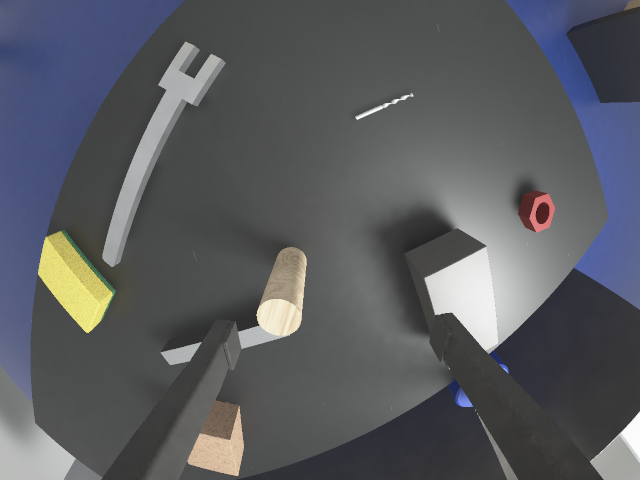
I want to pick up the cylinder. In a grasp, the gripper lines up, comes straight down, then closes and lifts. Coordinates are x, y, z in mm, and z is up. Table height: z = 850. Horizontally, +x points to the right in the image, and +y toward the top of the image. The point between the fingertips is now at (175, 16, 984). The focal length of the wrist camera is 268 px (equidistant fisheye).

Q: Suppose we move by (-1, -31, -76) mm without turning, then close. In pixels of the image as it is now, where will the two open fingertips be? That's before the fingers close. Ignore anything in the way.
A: (267, 306) and (387, 303)

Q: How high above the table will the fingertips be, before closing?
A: 58 mm

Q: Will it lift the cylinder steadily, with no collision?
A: No.
